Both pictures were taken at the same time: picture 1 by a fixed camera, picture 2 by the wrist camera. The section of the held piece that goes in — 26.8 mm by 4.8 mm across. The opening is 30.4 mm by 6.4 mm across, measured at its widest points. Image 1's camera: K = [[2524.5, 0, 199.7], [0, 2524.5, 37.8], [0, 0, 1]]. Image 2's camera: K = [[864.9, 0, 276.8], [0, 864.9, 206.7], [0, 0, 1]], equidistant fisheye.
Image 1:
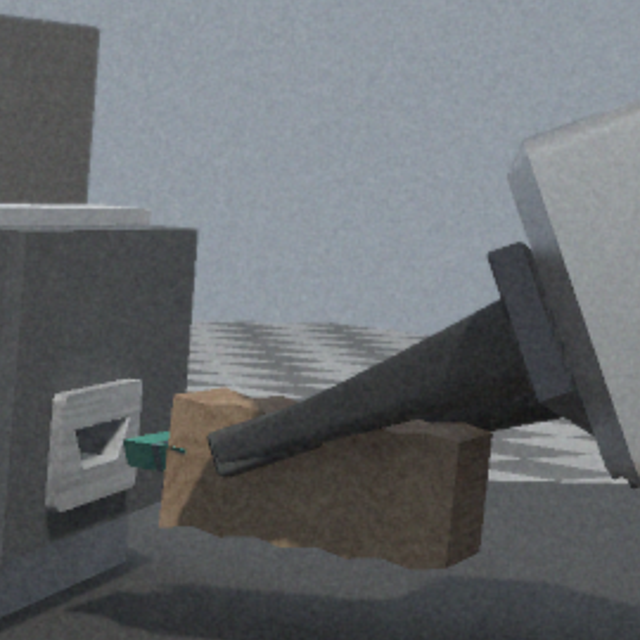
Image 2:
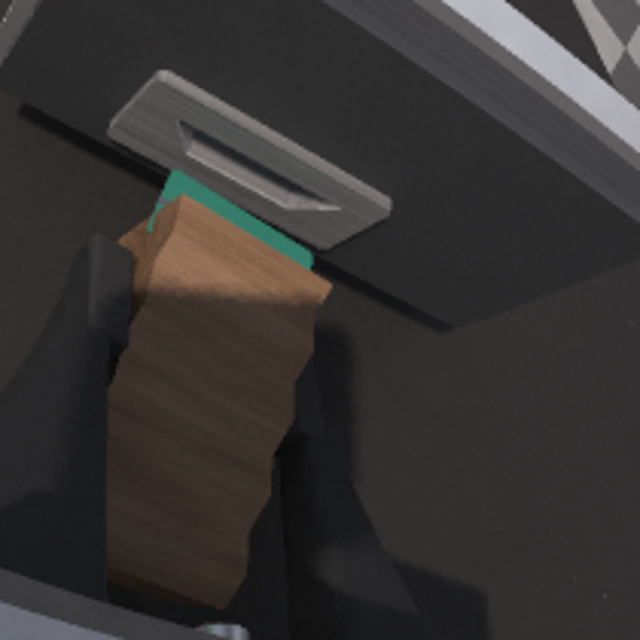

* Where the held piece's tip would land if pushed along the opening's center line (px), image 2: (249, 174)
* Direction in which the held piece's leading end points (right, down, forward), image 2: [0.28, -0.81, 0.52]
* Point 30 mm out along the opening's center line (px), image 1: (270, 460)

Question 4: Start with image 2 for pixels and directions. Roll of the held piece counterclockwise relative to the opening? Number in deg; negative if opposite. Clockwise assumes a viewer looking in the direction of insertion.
-1

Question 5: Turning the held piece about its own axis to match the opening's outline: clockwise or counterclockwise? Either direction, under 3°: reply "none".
none
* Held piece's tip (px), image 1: (147, 447)
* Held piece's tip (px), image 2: (238, 216)
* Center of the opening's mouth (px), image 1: (102, 442)
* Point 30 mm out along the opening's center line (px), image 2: (204, 344)
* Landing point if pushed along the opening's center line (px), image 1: (102, 443)
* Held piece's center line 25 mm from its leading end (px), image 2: (185, 360)
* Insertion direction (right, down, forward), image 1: [-0.96, -0.06, 0.27]
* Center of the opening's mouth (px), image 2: (249, 173)
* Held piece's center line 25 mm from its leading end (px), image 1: (285, 469)
